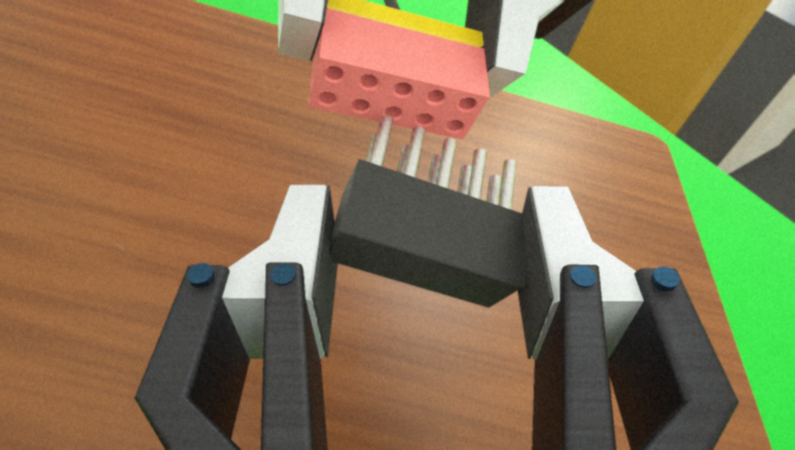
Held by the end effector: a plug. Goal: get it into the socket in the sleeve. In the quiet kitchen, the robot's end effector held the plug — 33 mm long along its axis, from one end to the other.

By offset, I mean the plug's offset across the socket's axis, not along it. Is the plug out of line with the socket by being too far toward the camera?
No
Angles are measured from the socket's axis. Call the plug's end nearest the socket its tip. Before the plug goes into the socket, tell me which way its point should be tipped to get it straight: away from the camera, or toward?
Away
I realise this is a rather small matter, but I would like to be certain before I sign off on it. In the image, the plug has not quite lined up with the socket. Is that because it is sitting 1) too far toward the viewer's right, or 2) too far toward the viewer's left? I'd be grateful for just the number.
1
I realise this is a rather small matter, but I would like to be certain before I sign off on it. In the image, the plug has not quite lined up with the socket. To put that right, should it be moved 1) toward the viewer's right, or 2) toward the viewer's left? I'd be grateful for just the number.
2
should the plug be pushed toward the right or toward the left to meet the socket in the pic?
toward the left
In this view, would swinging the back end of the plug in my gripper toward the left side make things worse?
Yes
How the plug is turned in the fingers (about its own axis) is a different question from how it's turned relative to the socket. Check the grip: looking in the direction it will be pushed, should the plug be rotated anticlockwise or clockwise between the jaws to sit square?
It should be rotated anticlockwise between the jaws.
